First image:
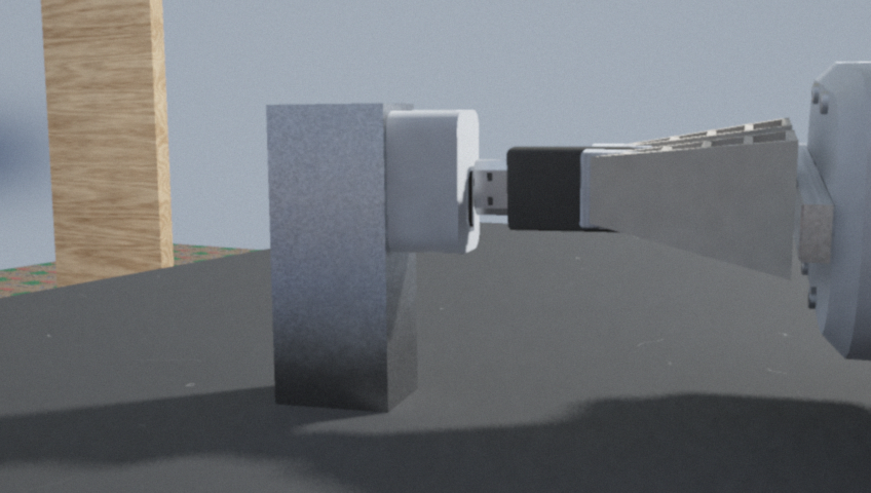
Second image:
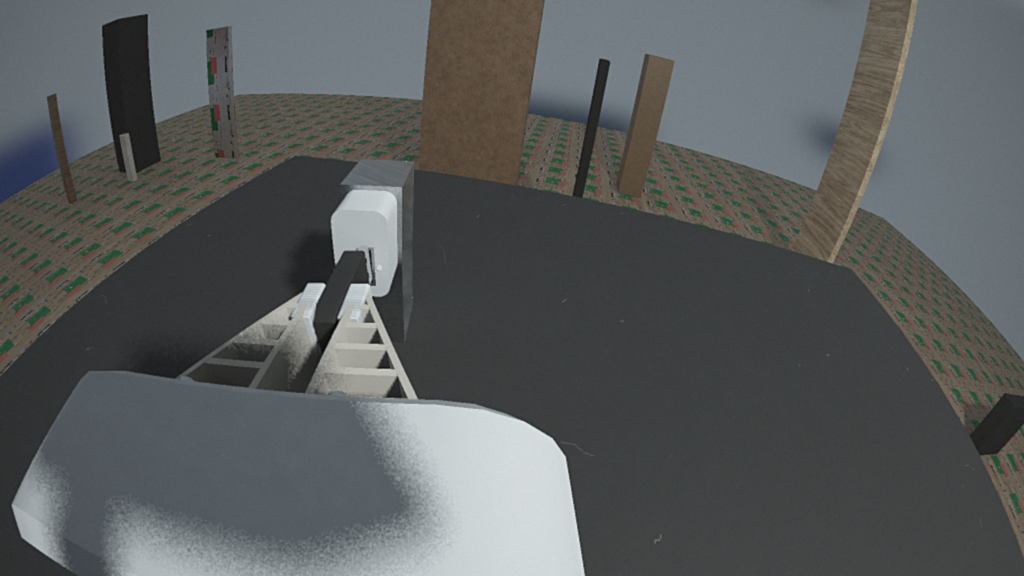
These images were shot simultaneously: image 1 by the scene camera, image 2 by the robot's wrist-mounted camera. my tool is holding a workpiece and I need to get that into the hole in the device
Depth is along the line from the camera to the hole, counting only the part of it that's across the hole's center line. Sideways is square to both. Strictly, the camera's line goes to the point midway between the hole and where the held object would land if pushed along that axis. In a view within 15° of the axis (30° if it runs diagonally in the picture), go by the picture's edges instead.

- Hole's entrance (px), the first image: [470, 199]
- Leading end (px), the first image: [475, 187]
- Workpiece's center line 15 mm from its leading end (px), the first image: [533, 188]
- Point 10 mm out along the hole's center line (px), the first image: [508, 199]
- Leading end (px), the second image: [364, 261]
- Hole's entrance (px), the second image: [365, 266]
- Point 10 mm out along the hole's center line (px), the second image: [359, 282]
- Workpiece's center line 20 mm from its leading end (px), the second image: [350, 294]
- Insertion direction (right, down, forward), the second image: [-0.06, -0.57, 0.82]
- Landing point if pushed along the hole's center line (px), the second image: [365, 259]
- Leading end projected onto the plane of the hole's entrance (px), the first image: [470, 187]

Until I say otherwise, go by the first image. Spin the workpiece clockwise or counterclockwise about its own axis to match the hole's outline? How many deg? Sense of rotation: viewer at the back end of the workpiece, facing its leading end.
4° clockwise

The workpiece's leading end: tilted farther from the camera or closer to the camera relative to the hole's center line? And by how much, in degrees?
0°

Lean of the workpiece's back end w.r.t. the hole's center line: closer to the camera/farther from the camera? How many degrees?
0°

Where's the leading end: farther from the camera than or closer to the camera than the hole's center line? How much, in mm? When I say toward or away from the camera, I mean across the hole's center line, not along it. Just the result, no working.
0.2 mm closer

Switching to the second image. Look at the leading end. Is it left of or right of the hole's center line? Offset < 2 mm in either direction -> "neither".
neither

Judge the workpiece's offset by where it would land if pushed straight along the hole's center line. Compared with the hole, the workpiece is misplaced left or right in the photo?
Left
